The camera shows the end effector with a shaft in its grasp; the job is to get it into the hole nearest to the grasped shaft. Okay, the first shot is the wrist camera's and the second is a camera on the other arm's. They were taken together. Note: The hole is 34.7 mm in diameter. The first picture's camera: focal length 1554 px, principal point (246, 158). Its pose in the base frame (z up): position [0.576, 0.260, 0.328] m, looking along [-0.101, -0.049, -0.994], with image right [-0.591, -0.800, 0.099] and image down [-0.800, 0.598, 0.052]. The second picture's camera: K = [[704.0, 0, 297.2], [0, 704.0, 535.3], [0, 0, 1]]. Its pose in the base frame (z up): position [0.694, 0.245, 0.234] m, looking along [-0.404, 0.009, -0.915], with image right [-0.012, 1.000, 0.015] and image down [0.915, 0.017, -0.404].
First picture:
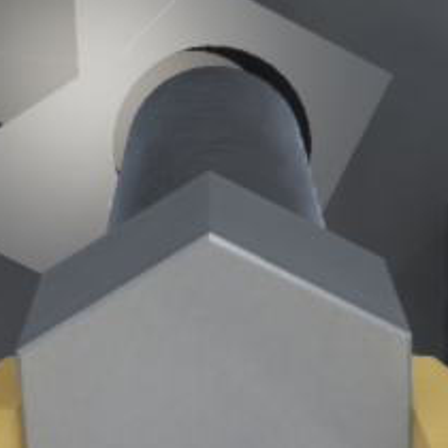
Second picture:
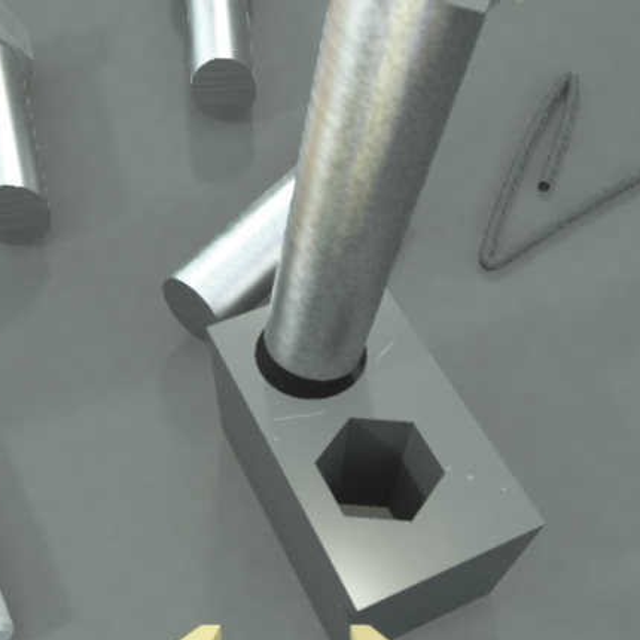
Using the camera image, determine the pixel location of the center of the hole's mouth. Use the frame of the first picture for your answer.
(212, 145)

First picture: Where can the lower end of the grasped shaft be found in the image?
(214, 152)

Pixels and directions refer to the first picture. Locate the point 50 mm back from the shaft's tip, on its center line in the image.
(215, 233)

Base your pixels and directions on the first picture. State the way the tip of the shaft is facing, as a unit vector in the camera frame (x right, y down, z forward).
[-0.02, -0.23, 0.97]

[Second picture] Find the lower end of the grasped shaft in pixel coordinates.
(313, 341)

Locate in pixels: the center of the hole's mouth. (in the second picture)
(311, 352)

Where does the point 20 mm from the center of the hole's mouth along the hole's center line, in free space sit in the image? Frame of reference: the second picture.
(313, 307)

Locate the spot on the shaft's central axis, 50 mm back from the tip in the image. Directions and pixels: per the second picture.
(355, 193)

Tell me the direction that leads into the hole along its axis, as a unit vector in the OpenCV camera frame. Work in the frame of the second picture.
[-0.02, 0.40, 0.91]

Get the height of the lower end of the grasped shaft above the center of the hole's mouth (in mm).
4.1 mm

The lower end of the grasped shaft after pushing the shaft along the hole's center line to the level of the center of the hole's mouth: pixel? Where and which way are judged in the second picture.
(313, 350)

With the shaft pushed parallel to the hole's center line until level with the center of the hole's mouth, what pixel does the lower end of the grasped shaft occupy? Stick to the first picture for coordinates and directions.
(212, 151)

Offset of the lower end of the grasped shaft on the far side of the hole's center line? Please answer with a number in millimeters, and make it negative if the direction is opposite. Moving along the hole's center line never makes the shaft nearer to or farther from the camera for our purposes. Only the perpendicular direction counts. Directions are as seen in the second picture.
0.9

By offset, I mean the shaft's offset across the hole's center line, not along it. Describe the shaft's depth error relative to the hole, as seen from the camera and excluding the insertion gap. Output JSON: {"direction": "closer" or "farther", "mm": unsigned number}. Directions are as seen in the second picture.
{"direction": "farther", "mm": 0.9}

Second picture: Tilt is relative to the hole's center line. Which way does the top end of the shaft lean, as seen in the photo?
Right

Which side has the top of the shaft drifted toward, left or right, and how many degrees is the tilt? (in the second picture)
Right, 9°

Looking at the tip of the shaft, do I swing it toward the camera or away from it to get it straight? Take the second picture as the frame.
Away

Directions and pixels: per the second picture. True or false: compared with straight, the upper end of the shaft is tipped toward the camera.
False
